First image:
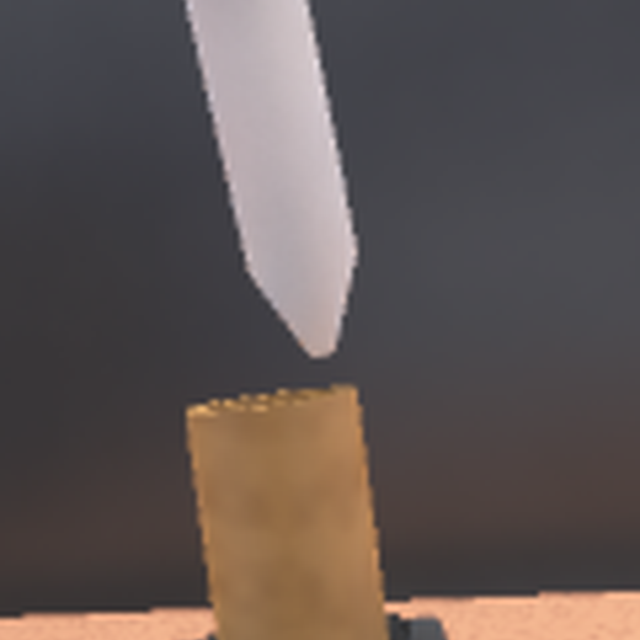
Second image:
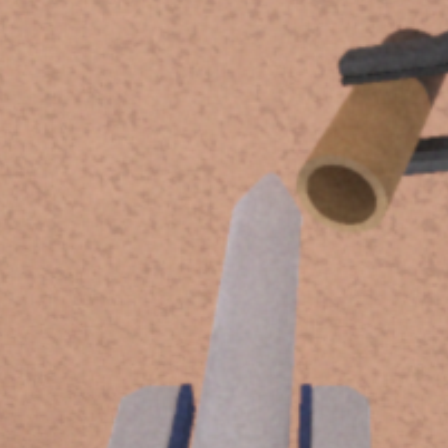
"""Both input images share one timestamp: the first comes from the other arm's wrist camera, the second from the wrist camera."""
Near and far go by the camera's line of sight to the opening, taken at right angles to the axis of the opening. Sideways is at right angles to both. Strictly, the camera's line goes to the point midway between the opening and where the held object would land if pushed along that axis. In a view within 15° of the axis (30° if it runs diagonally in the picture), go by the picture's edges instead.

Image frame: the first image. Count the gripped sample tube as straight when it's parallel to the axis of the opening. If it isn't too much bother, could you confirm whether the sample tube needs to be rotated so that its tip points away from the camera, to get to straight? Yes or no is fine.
No
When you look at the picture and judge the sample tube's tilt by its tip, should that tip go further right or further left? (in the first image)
The tip should go further left.
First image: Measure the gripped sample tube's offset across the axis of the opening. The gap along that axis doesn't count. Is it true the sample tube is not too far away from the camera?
No
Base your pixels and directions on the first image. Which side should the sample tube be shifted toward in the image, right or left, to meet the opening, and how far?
Left, 5.6 mm
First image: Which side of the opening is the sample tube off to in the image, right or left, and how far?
Right, 5.6 mm
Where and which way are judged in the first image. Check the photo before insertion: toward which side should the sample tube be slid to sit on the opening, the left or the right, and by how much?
The left, 5.6 mm
